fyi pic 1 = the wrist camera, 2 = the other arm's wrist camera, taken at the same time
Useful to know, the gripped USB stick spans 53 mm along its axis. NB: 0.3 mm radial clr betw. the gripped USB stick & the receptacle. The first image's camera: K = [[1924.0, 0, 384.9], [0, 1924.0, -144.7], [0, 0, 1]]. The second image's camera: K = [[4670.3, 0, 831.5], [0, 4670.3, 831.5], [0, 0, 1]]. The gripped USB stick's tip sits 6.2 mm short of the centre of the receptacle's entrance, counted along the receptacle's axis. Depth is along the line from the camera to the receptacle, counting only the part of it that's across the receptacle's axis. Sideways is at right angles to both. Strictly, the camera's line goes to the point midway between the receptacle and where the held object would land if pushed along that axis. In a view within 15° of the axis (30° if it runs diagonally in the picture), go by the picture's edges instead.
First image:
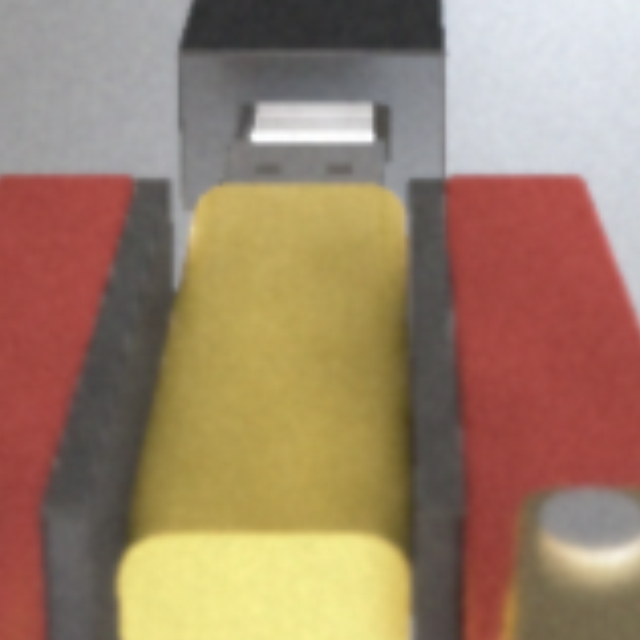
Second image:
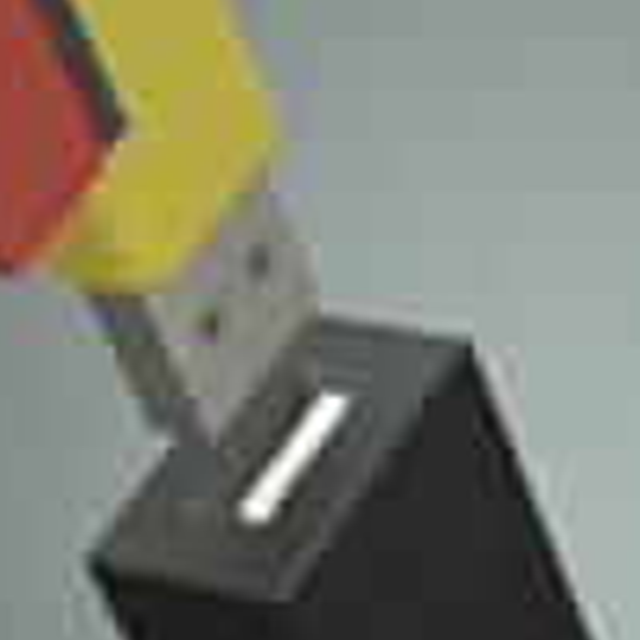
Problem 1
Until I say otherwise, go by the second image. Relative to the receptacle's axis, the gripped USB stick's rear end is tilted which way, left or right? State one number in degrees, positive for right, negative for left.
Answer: 0

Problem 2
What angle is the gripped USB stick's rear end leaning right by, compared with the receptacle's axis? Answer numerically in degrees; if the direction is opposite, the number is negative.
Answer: 0

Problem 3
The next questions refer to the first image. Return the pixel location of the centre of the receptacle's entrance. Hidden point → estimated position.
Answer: [312, 134]

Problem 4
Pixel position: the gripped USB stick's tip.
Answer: [307, 165]

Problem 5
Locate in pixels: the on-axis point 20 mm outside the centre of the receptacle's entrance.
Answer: [301, 247]

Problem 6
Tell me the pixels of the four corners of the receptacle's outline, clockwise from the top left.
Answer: [232, 104], [391, 104], [391, 164], [233, 164]

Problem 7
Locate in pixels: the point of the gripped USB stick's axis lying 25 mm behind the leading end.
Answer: [291, 326]

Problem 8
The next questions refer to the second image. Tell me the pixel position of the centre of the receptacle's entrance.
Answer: [276, 443]

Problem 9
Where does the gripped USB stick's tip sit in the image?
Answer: [237, 365]

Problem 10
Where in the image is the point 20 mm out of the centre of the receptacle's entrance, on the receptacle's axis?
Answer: [153, 173]

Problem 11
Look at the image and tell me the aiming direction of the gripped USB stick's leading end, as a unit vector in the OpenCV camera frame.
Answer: [0.24, 0.66, 0.71]

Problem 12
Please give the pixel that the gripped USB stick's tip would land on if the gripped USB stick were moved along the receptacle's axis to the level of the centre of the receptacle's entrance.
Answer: [273, 445]

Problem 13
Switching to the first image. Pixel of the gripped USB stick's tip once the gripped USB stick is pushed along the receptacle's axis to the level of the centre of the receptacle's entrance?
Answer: [310, 133]
